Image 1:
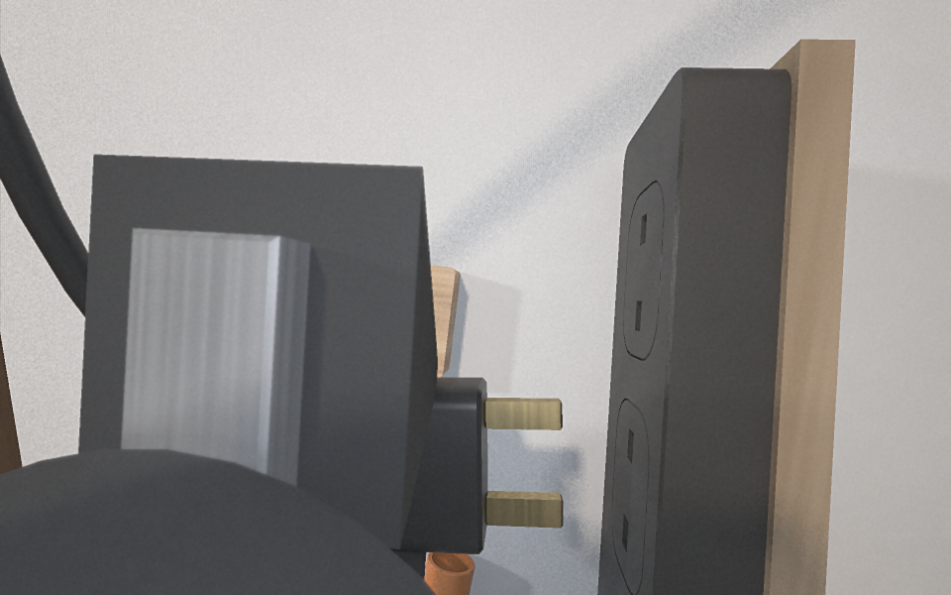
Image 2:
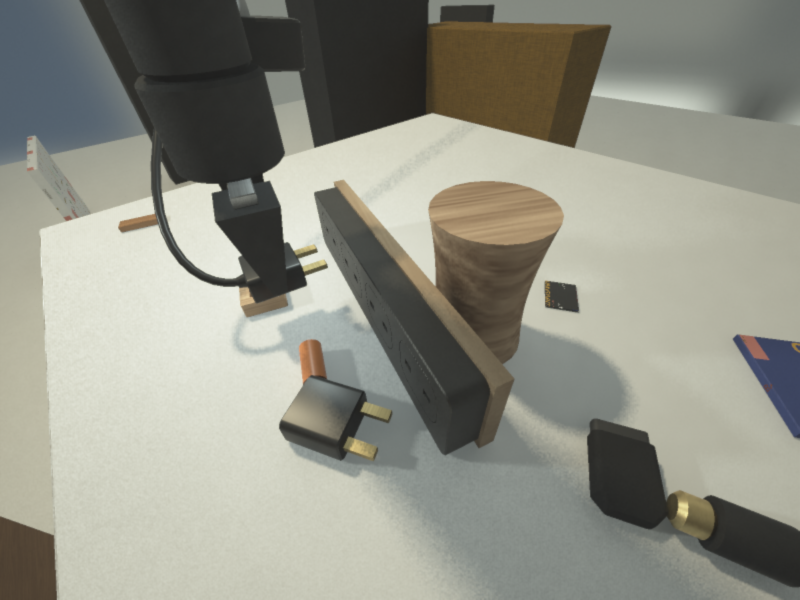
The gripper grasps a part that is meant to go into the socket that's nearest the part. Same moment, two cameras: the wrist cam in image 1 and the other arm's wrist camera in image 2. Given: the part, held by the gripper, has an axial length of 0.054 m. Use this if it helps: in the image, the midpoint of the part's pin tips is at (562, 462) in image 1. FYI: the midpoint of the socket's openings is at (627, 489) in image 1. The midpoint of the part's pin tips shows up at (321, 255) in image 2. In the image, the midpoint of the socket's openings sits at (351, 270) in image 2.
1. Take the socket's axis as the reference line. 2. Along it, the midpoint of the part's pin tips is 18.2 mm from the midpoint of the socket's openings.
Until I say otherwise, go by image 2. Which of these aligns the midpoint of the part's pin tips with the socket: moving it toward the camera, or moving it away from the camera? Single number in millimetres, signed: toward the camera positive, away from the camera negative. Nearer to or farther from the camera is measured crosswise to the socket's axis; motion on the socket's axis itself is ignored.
-0.2
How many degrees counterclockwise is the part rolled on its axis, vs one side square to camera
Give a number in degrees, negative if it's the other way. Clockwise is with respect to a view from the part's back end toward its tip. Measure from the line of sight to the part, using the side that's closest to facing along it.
-36
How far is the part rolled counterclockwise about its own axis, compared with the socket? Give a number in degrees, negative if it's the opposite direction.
-2
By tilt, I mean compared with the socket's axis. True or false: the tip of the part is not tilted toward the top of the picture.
False
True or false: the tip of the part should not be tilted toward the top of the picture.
True
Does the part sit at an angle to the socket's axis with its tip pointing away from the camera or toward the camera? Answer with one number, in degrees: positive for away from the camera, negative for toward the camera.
3
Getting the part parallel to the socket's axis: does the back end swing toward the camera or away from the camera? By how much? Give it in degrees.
away, 3°
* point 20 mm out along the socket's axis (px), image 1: (548, 481)
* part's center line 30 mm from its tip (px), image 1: (432, 459)
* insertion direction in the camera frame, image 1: [0.99, 0.06, -0.10]
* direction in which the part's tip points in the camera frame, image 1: [1.00, -0.01, -0.09]
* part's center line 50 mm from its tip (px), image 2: (252, 278)
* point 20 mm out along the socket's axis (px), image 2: (325, 277)
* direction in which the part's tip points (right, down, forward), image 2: [0.88, -0.35, 0.32]
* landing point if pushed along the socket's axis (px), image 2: (344, 249)
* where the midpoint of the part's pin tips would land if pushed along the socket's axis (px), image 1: (644, 469)
